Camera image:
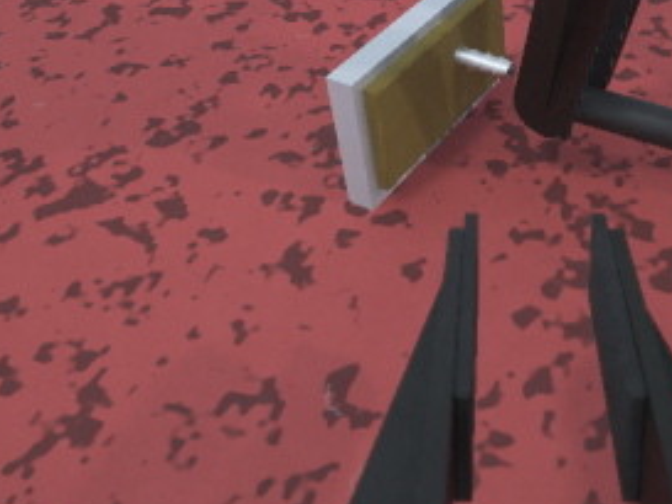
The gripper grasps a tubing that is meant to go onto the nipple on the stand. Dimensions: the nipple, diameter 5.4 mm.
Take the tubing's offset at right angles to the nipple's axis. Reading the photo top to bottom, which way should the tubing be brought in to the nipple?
Toward the top
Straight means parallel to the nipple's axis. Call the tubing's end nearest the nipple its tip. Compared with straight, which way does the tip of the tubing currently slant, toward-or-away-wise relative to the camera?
Toward the camera
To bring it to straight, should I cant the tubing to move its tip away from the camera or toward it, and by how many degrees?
Tip away from the camera, 13°
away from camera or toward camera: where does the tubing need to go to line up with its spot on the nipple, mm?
toward camera, 2.4 mm
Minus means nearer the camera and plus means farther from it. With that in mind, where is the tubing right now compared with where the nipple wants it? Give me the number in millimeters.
+2.4 mm
